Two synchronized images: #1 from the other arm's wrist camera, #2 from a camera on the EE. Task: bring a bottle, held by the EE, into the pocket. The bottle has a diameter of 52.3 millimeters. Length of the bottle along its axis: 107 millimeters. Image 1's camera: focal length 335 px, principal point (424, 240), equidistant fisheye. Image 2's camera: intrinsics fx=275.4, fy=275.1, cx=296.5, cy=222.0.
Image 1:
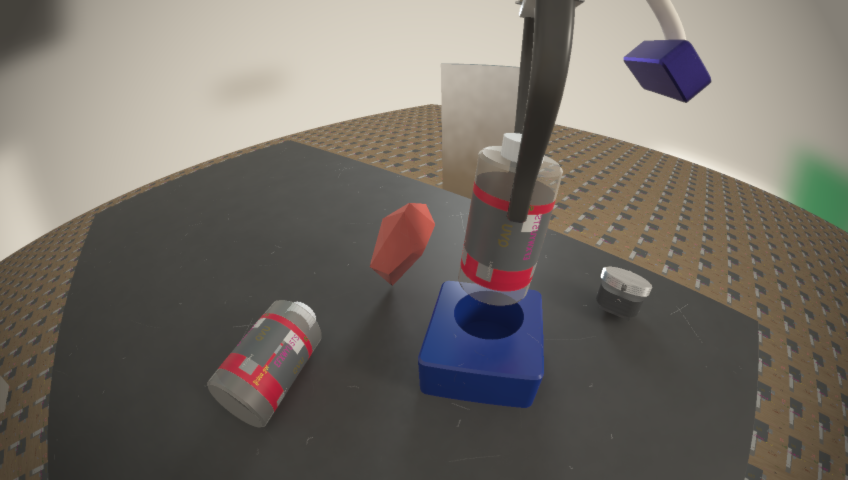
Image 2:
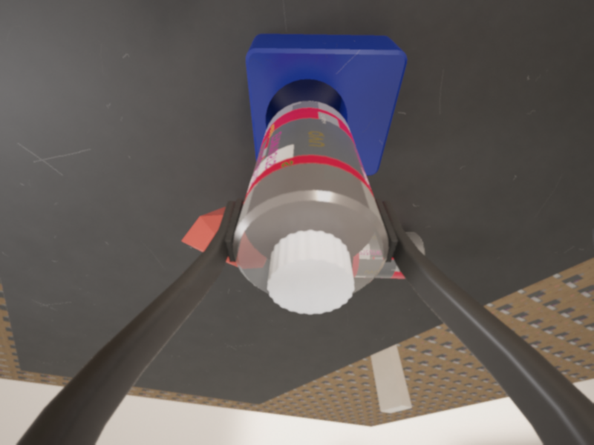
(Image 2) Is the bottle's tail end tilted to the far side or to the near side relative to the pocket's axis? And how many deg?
near side, 7°
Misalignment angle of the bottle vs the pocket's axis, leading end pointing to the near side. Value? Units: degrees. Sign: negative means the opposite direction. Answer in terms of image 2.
-7
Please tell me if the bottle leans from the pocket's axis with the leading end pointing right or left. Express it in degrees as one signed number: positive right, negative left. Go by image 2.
1
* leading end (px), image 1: (492, 283)
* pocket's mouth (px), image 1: (489, 313)
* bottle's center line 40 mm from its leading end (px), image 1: (504, 236)
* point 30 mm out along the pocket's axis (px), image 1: (492, 283)
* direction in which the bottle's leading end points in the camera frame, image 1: [-0.09, 0.85, 0.52]
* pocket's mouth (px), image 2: (306, 122)
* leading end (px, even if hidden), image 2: (307, 145)
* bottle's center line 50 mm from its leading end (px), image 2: (308, 189)
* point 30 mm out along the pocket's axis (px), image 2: (307, 145)
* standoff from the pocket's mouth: 31 mm
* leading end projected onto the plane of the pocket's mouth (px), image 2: (306, 122)
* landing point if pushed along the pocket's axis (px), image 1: (489, 313)
